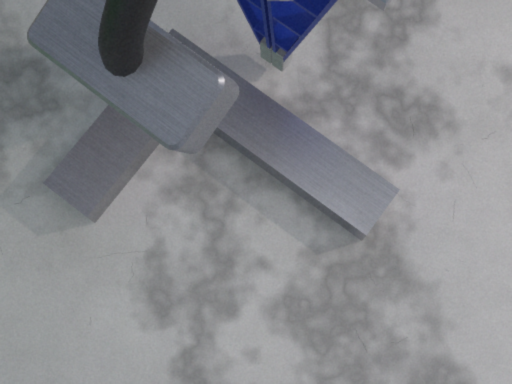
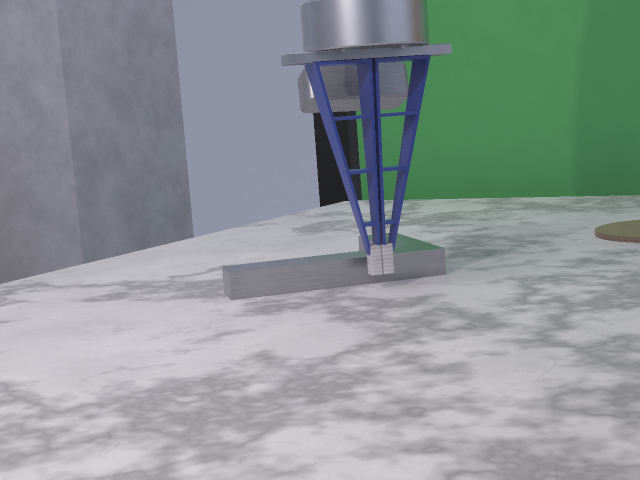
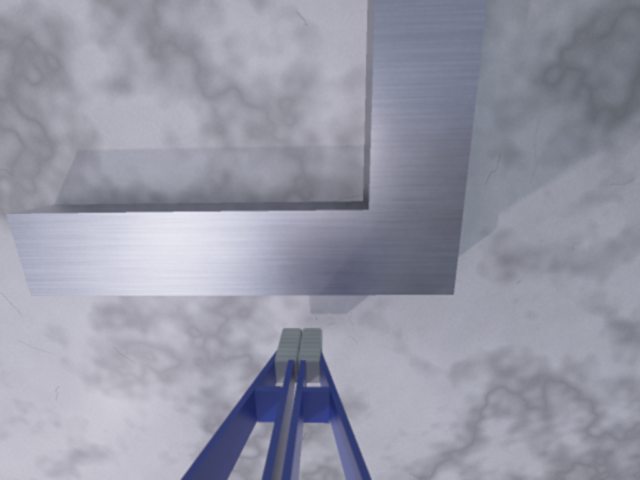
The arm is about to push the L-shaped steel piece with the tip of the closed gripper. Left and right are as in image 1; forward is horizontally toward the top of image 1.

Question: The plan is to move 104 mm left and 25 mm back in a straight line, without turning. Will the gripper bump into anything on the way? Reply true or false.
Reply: true
